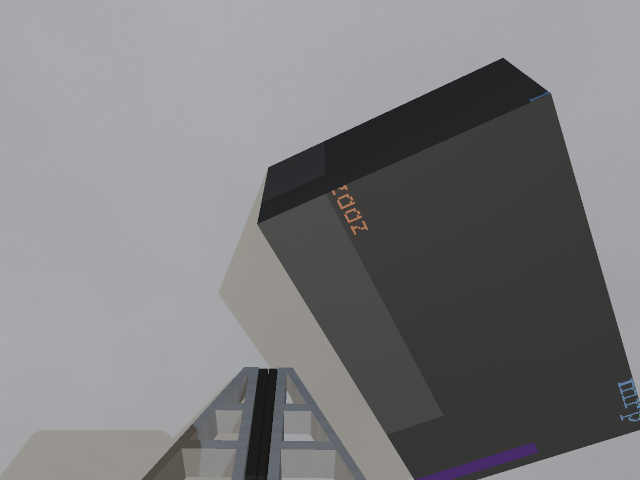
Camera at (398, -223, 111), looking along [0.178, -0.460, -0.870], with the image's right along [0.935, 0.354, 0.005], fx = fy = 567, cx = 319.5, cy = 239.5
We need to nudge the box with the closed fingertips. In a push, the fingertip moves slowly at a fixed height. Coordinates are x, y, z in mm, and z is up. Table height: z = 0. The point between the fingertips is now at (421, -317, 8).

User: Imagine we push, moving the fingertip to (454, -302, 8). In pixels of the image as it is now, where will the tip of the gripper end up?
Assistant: (419, 367)

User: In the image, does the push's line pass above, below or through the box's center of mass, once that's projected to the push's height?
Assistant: Below it

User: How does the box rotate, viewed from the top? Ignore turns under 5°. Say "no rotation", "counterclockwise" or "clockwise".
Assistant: counterclockwise

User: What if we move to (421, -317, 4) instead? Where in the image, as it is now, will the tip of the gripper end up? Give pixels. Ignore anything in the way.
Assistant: (270, 363)

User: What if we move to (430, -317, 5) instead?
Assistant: (304, 375)
